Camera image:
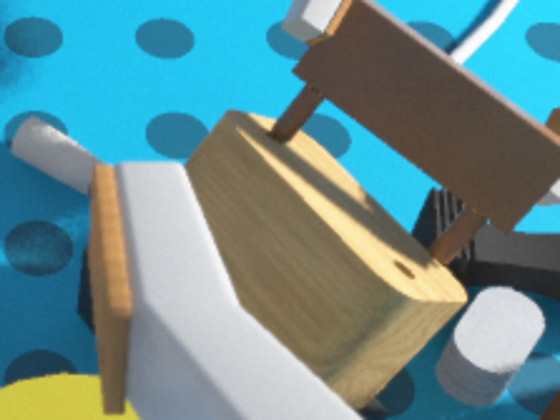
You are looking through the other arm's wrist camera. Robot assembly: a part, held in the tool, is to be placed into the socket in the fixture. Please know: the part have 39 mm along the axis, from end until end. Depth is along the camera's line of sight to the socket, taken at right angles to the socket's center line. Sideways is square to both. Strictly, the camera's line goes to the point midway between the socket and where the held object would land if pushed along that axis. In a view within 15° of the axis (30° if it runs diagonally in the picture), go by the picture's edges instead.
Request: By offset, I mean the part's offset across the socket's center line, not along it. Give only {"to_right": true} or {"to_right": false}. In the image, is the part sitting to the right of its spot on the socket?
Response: {"to_right": true}
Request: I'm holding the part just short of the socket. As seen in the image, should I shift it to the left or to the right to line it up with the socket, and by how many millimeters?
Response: To the left, 3.4 mm
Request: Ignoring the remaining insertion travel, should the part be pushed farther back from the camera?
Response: No.
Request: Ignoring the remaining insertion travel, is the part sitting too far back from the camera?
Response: Yes.
